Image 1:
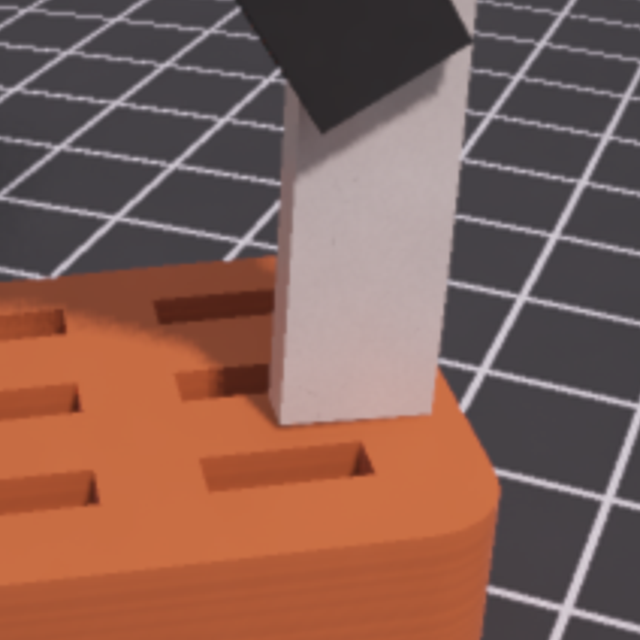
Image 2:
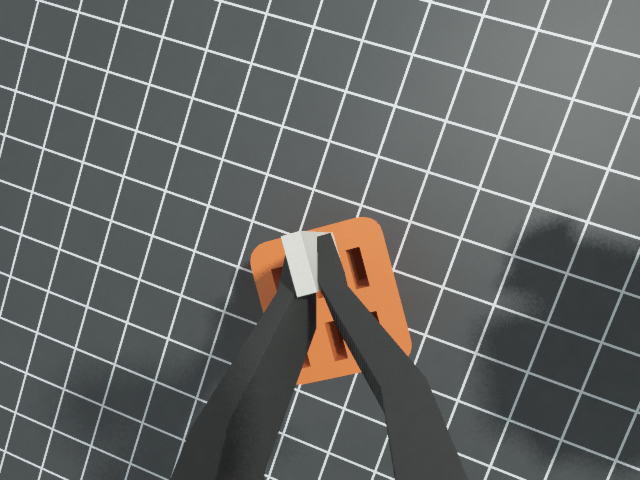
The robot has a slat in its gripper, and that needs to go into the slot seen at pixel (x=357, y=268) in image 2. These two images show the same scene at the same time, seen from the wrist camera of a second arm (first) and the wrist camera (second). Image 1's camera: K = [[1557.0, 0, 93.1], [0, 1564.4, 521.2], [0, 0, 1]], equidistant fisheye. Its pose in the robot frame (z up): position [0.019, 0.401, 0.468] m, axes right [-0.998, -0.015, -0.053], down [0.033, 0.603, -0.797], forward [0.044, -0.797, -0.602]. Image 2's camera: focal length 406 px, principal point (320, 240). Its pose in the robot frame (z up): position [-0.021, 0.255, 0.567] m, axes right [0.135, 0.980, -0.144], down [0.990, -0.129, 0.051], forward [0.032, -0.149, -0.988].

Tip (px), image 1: (349, 406)
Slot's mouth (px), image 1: (286, 466)
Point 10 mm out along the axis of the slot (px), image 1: (288, 399)
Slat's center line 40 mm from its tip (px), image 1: (373, 125)
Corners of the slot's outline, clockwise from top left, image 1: (198, 458), (361, 441), (376, 474), (208, 492)
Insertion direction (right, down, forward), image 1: [0.05, 0.80, 0.60]
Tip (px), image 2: (332, 253)
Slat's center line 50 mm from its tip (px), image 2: (315, 258)
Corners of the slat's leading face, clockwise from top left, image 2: (320, 236), (333, 232), (343, 270), (331, 273)
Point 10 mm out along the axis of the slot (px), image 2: (356, 270)
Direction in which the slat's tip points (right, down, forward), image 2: [0.16, -0.01, 0.99]
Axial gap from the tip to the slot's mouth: 0.6 mm
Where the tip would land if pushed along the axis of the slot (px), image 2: (332, 253)
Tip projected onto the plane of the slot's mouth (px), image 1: (349, 410)
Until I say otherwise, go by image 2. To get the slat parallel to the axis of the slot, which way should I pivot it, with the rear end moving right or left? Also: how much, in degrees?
Right, 1 degree
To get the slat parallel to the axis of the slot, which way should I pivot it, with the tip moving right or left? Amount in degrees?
Left, 1 degree
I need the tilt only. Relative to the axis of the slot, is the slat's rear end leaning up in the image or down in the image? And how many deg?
Up, 2 degrees
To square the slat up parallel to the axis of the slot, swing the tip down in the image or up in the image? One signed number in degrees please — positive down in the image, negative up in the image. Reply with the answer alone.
-2
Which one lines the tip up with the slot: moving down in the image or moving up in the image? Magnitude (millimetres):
Down, 7.7 mm
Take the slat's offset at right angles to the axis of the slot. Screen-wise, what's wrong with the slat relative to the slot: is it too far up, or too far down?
It's too far up on the screen.
